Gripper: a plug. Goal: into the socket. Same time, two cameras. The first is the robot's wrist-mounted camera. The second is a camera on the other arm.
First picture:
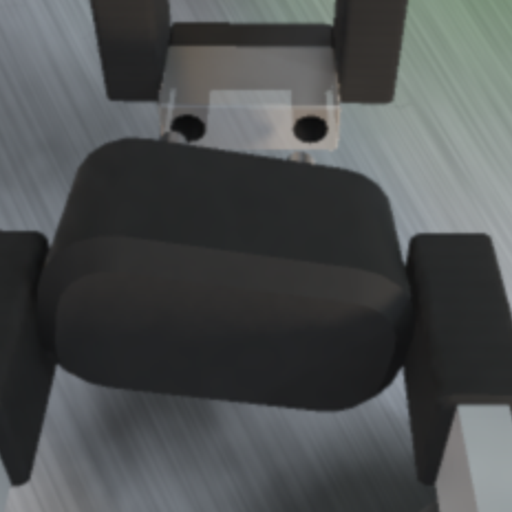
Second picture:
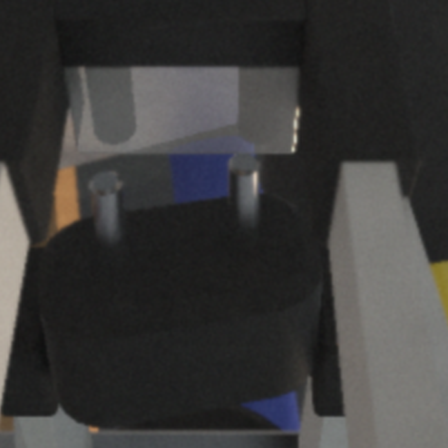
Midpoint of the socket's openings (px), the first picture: [249, 129]
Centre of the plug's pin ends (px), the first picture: [236, 152]
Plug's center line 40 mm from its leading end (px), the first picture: [226, 345]
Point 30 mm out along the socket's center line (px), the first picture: [243, 274]
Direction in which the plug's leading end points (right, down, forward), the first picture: [-0.03, -0.55, 0.84]
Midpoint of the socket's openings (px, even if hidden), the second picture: [187, 127]
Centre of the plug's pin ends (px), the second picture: [175, 171]
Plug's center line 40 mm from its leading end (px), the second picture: [185, 354]
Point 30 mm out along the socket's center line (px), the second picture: [192, 252]
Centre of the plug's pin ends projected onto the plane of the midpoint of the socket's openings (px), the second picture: [173, 136]
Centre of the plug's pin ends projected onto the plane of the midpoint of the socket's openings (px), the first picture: [238, 121]

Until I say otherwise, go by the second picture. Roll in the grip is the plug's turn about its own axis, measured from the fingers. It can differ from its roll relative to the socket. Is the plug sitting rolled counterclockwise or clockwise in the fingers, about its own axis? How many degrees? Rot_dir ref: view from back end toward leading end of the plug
Clockwise, 10°

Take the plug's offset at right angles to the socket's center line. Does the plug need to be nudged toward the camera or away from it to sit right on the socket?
Away from it

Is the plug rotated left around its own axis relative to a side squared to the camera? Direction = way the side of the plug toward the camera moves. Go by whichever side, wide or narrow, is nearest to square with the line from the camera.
No

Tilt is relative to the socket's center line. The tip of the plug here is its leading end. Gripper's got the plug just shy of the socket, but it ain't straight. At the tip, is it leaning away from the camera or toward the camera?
Away

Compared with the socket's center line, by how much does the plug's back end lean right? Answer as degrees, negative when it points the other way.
0

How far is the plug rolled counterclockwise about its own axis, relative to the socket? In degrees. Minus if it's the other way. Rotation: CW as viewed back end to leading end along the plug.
-10
